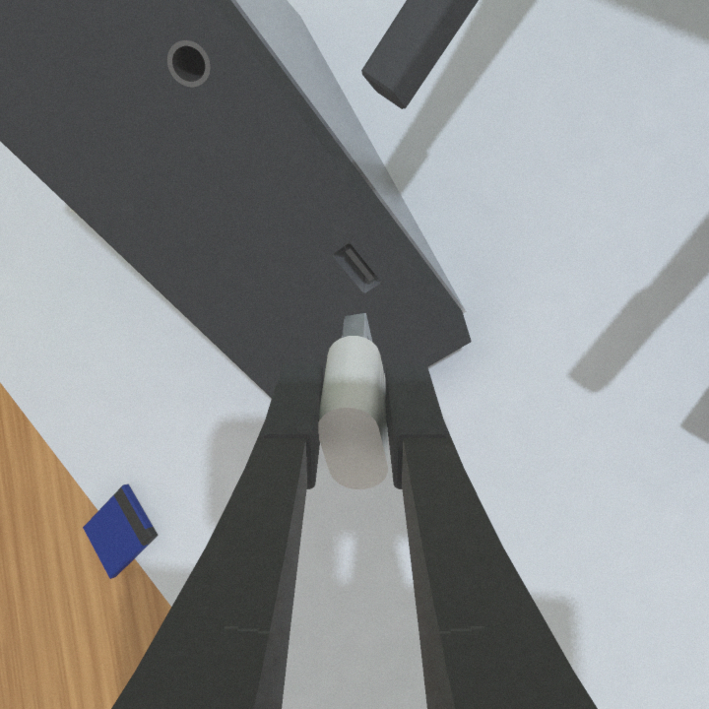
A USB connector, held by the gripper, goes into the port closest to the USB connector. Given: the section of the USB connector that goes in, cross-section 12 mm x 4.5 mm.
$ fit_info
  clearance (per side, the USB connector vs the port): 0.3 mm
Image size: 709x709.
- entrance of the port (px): (357, 268)
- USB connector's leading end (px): (360, 339)
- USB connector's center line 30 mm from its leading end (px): (354, 438)
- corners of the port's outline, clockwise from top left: (331, 255), (349, 242), (381, 282), (364, 293)
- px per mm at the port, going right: 4.3
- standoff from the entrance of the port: 24 mm
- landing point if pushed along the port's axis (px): (359, 283)
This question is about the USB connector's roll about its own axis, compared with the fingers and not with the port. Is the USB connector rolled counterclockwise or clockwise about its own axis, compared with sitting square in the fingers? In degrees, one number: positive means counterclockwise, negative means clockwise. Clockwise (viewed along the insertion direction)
+11.7
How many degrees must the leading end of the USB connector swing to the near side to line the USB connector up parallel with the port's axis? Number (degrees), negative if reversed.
+0.7
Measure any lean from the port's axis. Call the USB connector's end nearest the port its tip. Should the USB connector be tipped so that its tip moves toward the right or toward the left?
Its tip should move toward the left.
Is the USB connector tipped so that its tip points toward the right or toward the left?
Its tip points toward the right.
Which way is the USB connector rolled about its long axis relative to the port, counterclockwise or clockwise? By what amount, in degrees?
clockwise, 25.0 degrees
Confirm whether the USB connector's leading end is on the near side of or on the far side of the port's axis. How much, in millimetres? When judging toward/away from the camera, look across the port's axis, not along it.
far side, 4 mm
